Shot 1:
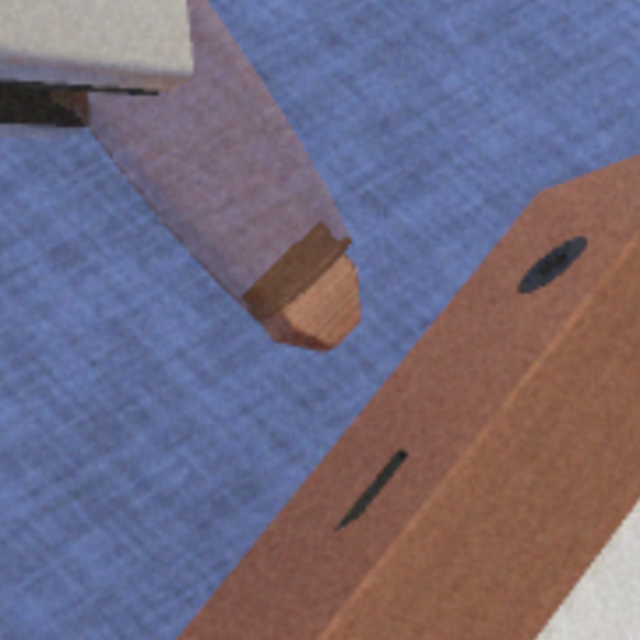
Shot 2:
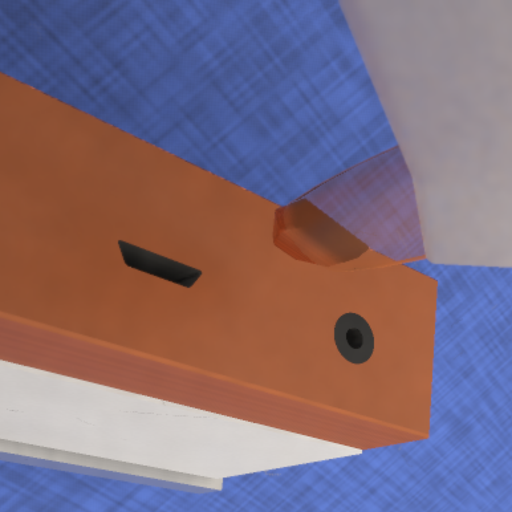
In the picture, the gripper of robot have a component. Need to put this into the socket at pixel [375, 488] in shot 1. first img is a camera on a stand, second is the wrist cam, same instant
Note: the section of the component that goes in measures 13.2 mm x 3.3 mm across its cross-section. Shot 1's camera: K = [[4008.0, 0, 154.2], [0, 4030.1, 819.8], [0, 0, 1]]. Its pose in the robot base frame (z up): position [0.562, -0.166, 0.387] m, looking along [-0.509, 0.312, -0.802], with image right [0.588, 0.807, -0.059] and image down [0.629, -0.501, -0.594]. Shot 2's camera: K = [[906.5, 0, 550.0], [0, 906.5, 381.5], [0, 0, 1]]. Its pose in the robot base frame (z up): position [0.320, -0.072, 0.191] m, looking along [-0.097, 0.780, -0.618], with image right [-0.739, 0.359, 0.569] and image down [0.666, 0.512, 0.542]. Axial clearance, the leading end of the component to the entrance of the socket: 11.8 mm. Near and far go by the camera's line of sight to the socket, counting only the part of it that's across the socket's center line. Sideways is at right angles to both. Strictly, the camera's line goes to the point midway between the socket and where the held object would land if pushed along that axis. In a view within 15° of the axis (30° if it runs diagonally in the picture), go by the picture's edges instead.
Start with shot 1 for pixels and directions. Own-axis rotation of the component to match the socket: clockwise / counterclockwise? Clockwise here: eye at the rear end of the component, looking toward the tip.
counterclockwise
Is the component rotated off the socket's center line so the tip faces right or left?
left
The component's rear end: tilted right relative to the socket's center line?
yes
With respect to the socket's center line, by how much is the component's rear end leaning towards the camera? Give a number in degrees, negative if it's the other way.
-1
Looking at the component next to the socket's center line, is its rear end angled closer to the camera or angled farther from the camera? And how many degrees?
farther, 1 degree
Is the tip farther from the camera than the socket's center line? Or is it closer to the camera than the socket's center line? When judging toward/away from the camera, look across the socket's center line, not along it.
farther
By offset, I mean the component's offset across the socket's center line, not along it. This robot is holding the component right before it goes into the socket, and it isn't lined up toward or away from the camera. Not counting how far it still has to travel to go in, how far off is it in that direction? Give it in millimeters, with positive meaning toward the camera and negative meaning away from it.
-11.4 mm
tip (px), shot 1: [344, 335]
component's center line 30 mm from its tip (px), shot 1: [180, 110]
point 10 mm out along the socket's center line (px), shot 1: [317, 417]
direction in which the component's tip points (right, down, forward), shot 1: [0.59, 0.75, 0.31]
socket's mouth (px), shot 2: [160, 266]
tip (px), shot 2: [286, 248]
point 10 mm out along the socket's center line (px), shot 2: [199, 249]
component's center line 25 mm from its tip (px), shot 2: [409, 207]
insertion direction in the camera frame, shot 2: [-0.80, 0.16, 0.57]
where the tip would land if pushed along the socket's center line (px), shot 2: [239, 267]
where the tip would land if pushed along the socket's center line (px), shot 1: [410, 418]
